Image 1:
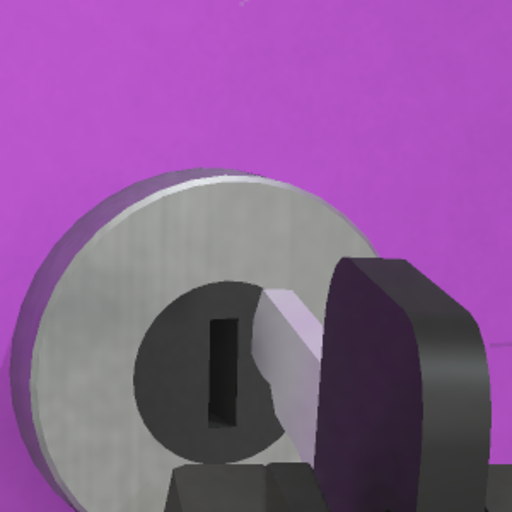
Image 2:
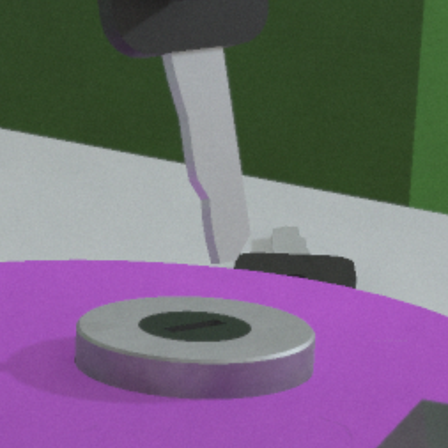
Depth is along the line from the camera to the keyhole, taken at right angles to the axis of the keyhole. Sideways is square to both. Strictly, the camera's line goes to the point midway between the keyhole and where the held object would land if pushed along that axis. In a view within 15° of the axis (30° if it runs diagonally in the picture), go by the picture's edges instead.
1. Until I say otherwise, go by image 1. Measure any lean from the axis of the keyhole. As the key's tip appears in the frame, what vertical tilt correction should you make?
Tip tilted down
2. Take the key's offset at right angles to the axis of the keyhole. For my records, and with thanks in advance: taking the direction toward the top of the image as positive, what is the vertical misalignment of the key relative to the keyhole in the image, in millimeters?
+3.7 mm
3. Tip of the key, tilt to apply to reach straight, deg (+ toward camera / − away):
14.6°
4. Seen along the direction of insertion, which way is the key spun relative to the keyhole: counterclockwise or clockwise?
It's spun clockwise.
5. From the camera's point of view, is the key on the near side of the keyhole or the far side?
The near side.
